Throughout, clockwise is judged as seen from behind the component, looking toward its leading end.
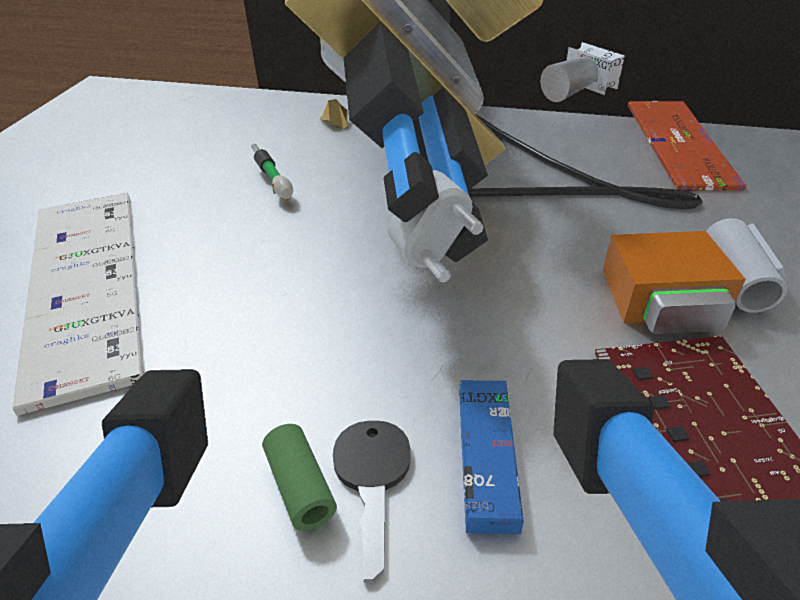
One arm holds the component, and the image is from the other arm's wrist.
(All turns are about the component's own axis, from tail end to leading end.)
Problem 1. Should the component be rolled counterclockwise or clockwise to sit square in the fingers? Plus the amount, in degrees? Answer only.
Counterclockwise, 10°
